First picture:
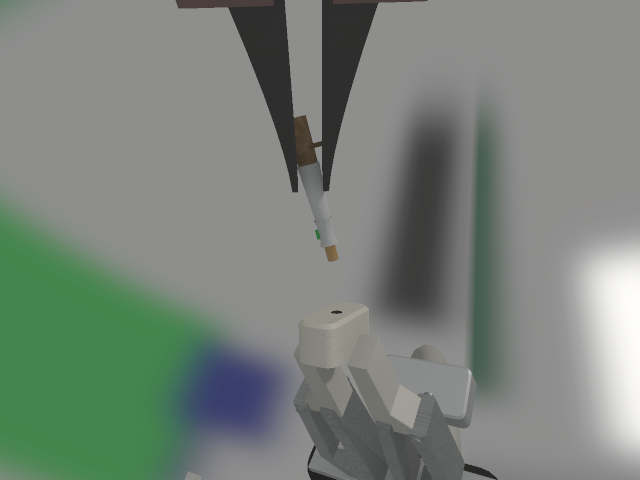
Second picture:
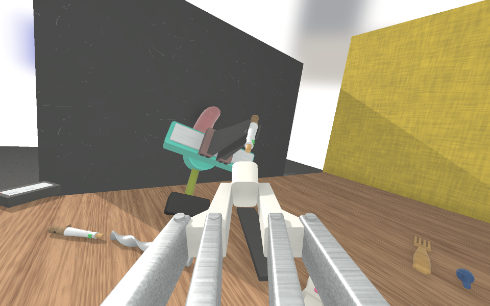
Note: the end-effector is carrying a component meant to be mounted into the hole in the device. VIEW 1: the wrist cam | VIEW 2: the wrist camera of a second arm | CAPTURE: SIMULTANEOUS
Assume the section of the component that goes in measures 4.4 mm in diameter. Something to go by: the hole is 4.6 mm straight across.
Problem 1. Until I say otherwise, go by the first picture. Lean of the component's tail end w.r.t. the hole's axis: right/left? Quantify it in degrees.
Left, 13 degrees
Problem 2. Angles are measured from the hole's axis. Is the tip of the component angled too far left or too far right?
Too far right
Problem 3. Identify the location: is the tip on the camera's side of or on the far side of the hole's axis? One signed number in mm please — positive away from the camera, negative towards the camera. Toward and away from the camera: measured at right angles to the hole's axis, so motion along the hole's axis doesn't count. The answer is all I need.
3.9
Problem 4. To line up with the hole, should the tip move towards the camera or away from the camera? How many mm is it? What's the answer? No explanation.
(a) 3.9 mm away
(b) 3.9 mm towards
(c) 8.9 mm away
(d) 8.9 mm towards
b
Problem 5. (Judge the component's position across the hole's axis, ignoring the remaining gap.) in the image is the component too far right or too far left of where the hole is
too far left
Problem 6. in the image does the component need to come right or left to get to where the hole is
right
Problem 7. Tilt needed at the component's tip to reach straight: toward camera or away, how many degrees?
Toward, 7°
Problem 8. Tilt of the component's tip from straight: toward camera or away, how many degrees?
Away, 7°
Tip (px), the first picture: (333, 259)
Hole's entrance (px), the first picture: (336, 312)
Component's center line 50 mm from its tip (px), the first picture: (300, 136)
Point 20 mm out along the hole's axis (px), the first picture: (335, 262)
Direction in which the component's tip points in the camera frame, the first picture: [0.25, 0.94, 0.22]
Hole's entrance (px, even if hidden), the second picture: (244, 175)
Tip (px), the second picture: (247, 150)
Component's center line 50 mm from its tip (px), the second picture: (254, 121)
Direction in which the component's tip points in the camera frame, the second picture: [-0.14, 0.60, -0.79]
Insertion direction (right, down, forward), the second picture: [0.00, 0.77, -0.64]
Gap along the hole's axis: 20.5 mm
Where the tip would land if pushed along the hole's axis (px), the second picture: (248, 172)
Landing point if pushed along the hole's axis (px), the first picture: (334, 309)
